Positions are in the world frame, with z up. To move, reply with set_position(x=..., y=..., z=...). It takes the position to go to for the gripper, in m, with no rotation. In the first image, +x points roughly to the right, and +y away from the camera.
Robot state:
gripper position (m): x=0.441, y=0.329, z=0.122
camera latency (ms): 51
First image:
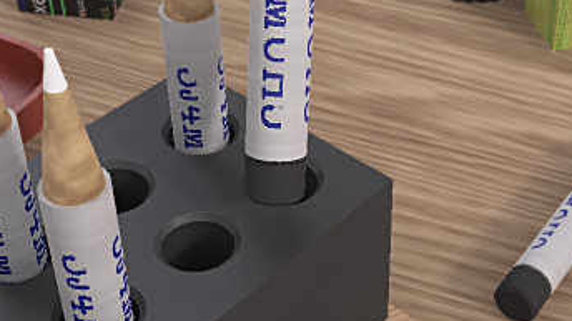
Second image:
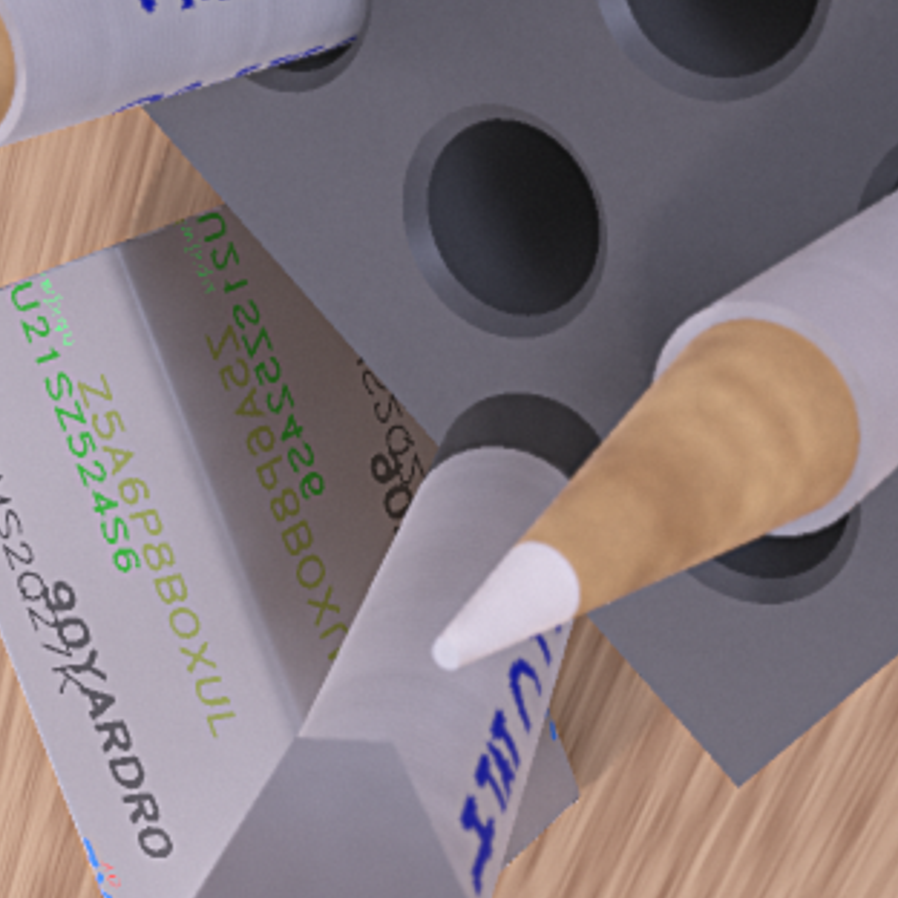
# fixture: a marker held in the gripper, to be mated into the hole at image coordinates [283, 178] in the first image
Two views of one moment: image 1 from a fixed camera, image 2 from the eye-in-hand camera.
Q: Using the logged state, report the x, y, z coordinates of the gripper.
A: x=0.441, y=0.329, z=0.122
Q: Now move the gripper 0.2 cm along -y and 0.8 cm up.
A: set_position(x=0.441, y=0.327, z=0.130)
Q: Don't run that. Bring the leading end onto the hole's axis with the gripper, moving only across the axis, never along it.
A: set_position(x=0.442, y=0.343, z=0.122)
